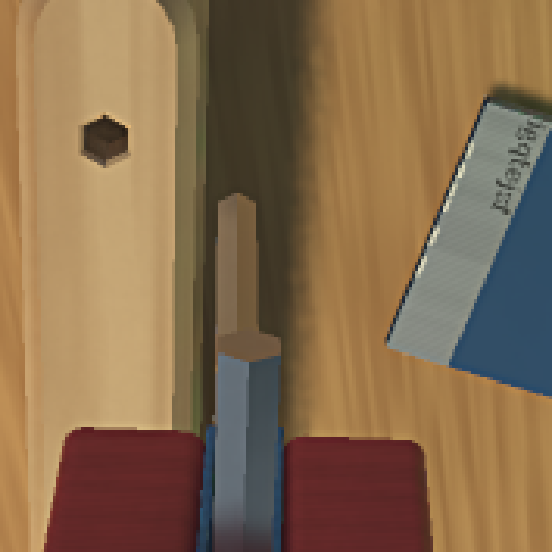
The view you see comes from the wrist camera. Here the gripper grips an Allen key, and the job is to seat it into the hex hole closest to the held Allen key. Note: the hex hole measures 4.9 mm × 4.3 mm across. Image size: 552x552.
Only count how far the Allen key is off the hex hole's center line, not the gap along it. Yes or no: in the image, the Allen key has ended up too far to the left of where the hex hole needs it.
No

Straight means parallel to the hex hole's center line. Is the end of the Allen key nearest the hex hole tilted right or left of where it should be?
left
